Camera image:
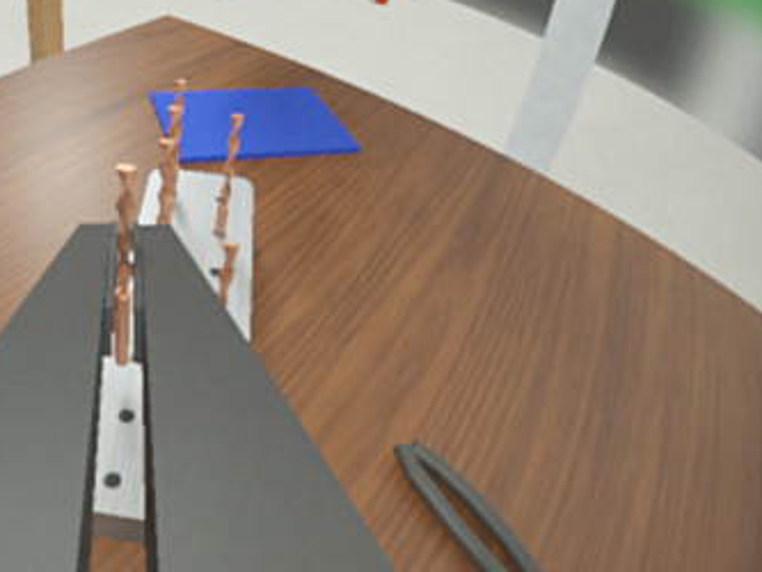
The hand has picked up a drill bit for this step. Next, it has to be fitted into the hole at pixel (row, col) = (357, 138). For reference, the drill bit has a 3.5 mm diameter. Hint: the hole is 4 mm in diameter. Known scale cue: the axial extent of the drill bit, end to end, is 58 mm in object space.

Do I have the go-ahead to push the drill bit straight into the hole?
Not yet. Shift the drill bit 4.2 mm right and 5.4 mm away from the camera. Then guide it straight in.
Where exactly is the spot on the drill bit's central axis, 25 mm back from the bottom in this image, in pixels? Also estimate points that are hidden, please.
[123, 294]
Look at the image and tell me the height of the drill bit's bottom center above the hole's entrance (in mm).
5.4 mm
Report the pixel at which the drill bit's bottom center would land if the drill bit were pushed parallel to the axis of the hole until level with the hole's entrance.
[121, 373]
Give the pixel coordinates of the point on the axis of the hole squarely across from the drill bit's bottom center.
[139, 345]
